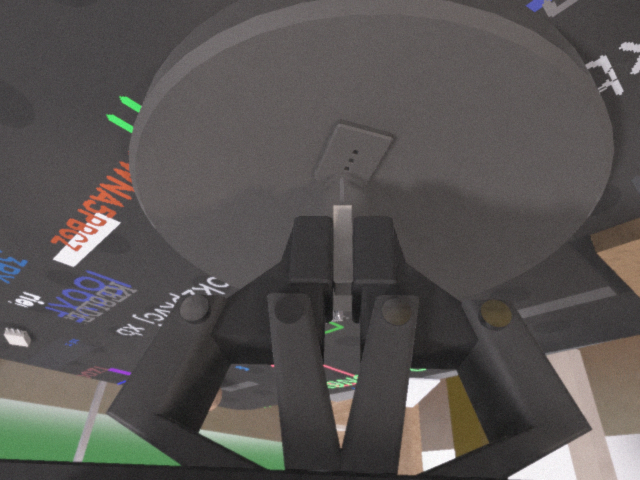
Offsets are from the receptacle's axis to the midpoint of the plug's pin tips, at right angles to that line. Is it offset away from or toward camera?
Away
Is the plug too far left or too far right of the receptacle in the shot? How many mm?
Left, 2.0 mm
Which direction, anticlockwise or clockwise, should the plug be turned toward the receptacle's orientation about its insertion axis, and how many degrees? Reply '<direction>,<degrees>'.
clockwise,19.2
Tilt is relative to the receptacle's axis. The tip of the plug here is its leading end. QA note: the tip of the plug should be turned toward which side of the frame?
Right
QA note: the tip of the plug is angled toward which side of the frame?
Left
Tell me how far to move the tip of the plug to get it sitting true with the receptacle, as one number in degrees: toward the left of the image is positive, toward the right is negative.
-1.6°
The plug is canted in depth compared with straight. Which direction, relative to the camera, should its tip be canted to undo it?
Away from the camera
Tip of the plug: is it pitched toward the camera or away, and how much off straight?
Toward, 8.7°
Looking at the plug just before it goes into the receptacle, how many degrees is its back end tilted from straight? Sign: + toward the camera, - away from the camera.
-8.7°
